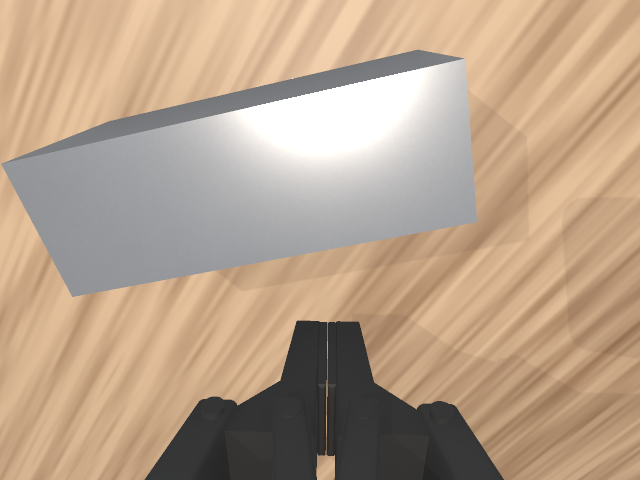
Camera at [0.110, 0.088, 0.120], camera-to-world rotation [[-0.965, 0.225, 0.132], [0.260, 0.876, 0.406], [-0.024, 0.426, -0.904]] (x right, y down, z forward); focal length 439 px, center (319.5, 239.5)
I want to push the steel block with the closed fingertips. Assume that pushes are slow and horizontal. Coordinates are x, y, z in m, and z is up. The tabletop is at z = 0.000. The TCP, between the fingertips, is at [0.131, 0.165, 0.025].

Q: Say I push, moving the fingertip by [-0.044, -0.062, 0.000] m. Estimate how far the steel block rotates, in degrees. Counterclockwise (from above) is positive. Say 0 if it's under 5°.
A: 35
